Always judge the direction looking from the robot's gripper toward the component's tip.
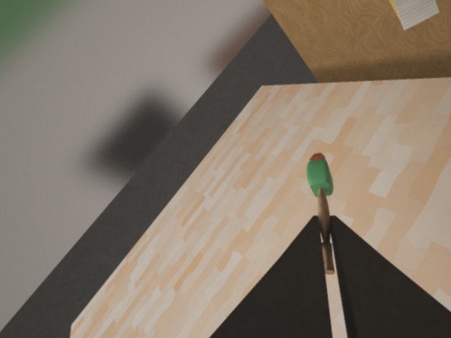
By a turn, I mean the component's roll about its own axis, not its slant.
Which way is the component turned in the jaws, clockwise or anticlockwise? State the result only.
anticlockwise
